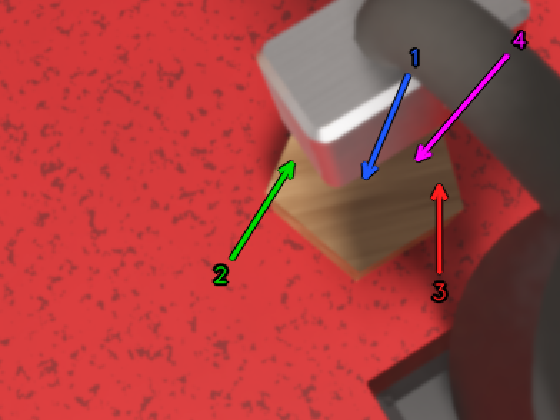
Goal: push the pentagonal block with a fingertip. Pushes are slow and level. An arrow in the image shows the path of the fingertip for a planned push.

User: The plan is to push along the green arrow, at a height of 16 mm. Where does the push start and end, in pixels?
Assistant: From [232, 258] to [291, 163]

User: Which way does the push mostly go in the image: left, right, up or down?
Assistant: up

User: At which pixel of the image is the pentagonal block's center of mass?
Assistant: [364, 181]

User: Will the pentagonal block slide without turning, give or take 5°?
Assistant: No.
